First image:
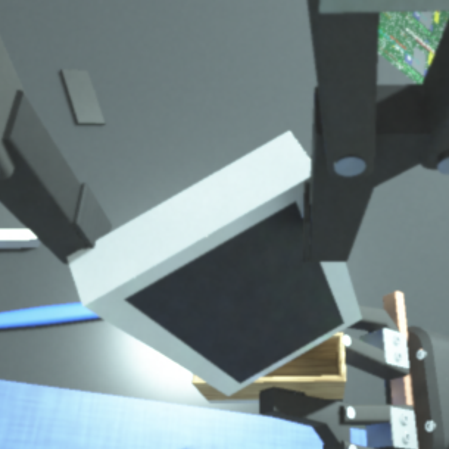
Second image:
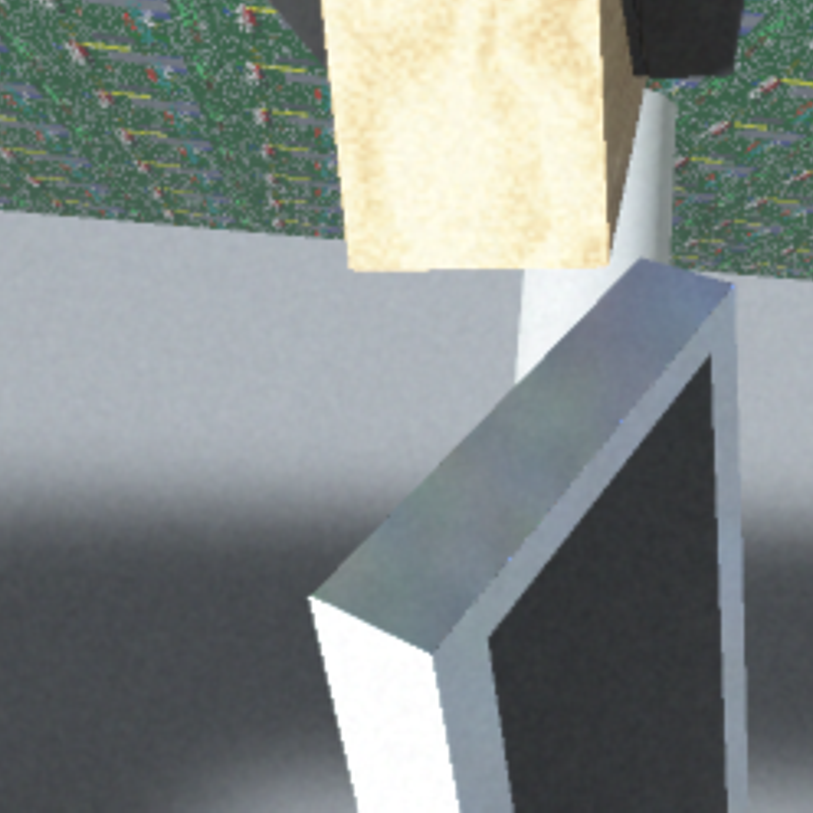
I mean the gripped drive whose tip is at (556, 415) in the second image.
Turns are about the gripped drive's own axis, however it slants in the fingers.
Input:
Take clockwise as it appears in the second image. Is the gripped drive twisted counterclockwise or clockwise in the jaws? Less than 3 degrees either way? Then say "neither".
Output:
clockwise
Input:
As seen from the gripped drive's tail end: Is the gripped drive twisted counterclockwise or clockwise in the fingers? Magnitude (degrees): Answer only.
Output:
counterclockwise, 27 degrees
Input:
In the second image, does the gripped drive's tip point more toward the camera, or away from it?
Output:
toward
